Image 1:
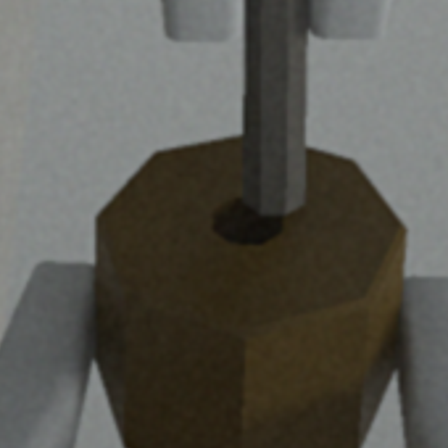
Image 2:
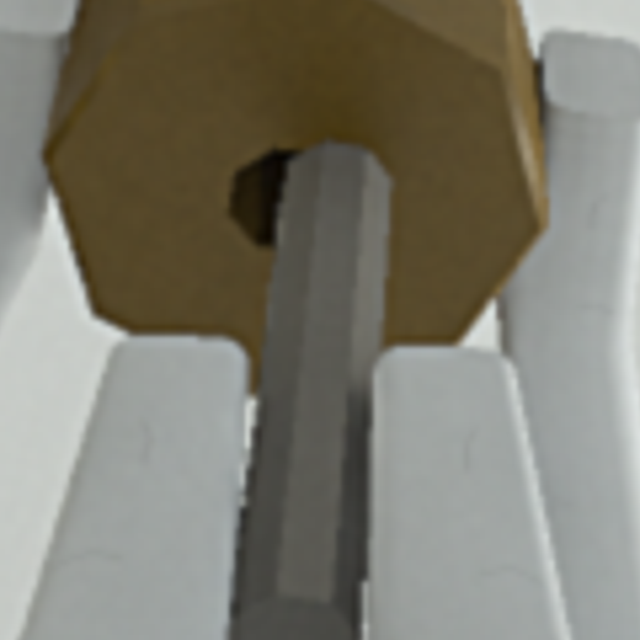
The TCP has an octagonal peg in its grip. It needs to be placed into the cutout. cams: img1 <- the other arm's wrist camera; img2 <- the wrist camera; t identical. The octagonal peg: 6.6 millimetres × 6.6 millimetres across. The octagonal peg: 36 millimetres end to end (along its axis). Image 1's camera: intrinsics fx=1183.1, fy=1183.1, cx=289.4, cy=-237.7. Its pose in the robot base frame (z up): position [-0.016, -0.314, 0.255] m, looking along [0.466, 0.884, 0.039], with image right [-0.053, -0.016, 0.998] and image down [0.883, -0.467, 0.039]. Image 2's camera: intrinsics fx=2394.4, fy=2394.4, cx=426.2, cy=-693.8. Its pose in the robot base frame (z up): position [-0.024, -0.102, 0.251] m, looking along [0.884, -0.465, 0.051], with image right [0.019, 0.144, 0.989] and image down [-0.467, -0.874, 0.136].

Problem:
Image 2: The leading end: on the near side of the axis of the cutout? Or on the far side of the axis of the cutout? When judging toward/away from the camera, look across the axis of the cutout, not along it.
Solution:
near side
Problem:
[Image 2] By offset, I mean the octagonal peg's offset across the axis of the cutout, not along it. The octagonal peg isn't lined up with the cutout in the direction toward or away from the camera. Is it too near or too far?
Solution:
Too near
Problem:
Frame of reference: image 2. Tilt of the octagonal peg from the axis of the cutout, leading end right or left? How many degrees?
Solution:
right, 2°
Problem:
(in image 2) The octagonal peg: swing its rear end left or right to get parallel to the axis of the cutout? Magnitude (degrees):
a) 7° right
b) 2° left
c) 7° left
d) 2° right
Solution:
d
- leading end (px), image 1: [274, 194]
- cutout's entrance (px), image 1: [247, 220]
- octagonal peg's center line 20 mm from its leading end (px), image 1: [275, 27]
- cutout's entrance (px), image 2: [288, 201]
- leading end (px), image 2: [336, 188]
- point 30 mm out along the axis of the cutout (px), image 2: [263, 564]
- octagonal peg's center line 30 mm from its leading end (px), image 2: [301, 551]
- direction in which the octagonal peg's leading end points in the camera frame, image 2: [0.02, -0.27, 0.96]
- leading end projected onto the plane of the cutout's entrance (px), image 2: [337, 174]
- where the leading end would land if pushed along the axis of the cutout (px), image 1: [273, 206]
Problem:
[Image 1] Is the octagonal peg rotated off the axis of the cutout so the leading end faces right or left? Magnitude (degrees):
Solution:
right, 2°
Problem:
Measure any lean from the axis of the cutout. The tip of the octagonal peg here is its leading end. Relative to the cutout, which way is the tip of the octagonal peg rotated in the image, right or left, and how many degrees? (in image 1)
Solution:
Right, 2 degrees
